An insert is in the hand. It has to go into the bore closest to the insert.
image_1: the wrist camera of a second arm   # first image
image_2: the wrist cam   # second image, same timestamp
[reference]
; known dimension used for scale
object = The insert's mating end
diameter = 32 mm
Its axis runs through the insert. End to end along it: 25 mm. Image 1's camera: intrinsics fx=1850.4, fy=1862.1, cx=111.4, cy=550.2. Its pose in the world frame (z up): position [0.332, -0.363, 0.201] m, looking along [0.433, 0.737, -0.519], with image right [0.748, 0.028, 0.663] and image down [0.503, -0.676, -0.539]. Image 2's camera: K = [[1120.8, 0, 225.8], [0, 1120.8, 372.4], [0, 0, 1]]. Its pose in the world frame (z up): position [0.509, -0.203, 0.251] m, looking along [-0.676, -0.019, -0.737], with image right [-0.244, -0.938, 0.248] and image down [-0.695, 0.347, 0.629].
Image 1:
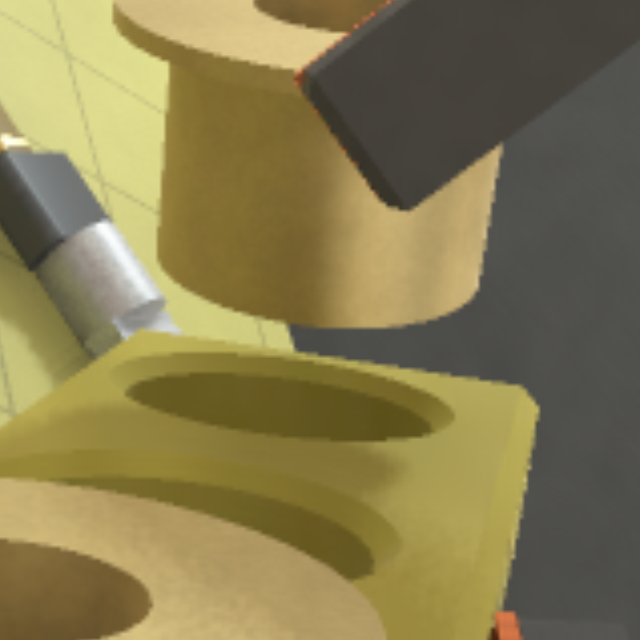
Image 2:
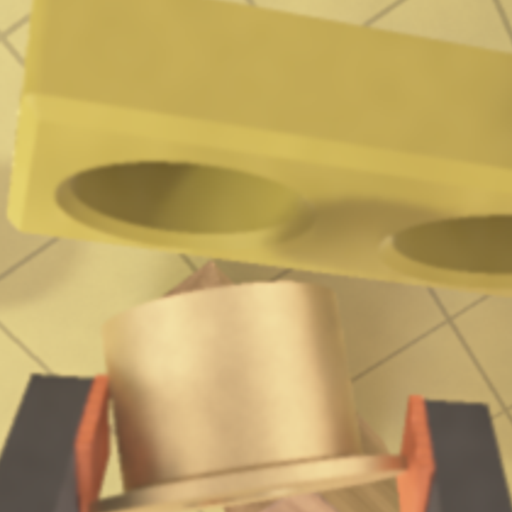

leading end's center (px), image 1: (316, 261)
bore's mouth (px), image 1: (280, 393)
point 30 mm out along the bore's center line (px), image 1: (318, 99)
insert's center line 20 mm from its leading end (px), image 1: (340, 60)
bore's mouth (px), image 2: (185, 210)
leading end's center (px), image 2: (218, 314)
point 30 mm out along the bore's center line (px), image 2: (168, 423)
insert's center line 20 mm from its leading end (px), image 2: (241, 460)
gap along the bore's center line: 15 mm
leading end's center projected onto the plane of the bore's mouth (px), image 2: (226, 209)
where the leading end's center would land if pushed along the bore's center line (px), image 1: (297, 407)
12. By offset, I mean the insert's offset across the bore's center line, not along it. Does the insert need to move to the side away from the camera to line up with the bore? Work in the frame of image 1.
Yes
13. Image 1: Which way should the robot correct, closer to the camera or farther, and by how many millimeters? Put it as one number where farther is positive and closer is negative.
+6 mm
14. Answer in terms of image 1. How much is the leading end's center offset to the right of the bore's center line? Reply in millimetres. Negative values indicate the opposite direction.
2
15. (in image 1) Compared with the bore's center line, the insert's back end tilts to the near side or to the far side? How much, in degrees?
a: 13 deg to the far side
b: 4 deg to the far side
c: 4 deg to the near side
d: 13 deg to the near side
d
